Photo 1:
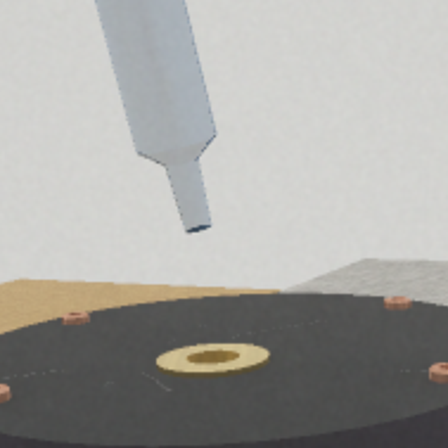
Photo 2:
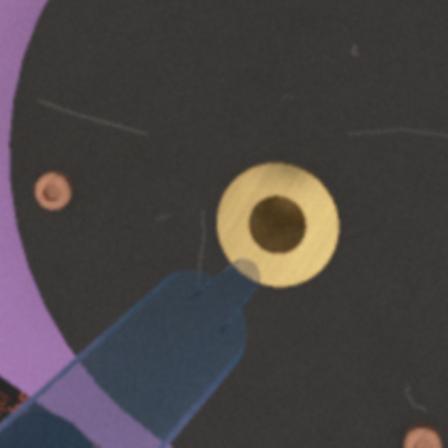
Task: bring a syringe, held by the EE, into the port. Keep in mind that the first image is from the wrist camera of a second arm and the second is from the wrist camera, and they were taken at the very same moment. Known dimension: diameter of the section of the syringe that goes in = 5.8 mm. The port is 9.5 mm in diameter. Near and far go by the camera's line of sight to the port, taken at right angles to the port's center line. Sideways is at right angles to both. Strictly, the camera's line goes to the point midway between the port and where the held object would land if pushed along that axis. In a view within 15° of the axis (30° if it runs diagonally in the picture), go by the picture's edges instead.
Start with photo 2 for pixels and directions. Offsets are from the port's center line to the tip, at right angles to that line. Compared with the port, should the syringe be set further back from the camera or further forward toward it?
Further back
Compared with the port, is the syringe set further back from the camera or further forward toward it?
Further forward
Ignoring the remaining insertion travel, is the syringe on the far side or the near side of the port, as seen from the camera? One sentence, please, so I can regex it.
It is on the near side.
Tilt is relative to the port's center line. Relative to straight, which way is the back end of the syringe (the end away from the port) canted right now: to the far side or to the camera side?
Far side
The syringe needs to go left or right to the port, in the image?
Right
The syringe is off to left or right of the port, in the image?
Left
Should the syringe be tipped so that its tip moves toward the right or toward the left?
Its tip should move toward the left.
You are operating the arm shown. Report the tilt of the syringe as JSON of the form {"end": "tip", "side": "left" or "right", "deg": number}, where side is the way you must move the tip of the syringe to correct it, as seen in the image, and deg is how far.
{"end": "tip", "side": "left", "deg": 10}
